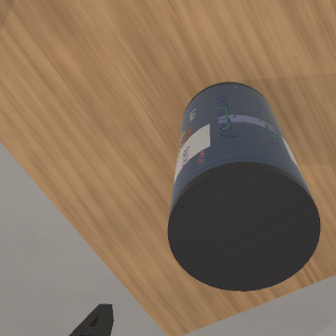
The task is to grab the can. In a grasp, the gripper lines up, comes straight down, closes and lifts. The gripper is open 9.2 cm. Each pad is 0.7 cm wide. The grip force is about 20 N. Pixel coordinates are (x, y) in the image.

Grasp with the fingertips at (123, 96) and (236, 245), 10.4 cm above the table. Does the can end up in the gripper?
No.
